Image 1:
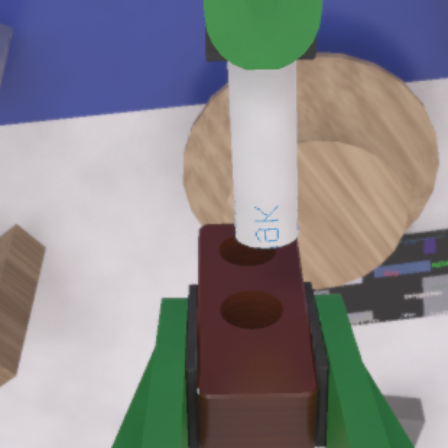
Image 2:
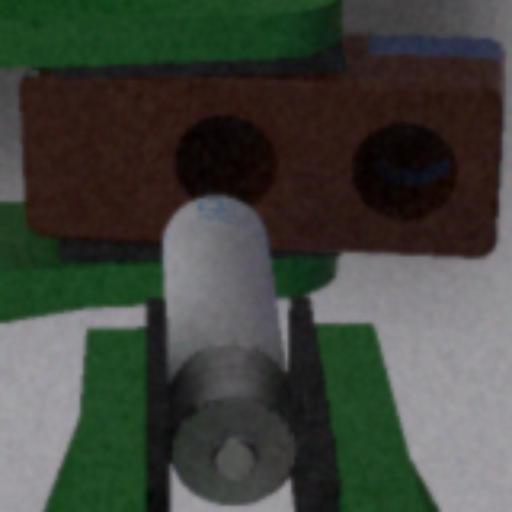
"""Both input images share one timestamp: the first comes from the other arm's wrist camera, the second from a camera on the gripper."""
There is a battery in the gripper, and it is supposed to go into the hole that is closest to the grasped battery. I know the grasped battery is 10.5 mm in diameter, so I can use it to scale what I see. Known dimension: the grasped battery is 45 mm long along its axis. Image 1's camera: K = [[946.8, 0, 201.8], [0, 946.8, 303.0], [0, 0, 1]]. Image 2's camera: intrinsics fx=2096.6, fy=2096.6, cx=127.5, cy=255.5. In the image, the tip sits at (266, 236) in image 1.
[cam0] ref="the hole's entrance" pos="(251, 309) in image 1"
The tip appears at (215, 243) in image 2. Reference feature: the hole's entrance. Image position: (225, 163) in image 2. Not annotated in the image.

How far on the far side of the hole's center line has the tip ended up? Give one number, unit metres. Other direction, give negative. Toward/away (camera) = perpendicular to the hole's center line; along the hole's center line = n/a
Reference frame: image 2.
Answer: 0.0022
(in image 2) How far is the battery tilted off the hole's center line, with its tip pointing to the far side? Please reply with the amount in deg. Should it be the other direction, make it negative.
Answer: 4
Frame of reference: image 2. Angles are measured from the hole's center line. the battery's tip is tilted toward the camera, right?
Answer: no
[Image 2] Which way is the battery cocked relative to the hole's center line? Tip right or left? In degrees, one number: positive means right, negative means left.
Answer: -9
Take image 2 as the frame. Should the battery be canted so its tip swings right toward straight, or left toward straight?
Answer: Right
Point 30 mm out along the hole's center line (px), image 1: (252, 158)
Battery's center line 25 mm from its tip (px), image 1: (262, 89)
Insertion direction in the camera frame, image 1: [0.03, 0.80, 0.60]
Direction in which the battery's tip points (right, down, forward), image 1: [0.06, 0.88, 0.46]
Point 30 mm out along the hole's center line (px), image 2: (185, 285)
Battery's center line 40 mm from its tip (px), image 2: (232, 429)
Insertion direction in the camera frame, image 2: [0.17, -0.42, 0.89]
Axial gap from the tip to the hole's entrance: 0.0147 m
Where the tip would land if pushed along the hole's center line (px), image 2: (233, 186)
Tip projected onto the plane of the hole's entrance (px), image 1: (265, 306)
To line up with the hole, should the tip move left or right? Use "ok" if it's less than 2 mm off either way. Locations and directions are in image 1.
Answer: Left
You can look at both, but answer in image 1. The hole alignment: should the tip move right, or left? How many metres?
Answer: Left, 0.0025 m
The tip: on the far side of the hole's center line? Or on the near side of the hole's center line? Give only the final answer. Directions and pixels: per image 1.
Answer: Far side
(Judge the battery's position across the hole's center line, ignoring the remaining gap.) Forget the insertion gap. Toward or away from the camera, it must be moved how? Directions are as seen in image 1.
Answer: Toward the camera
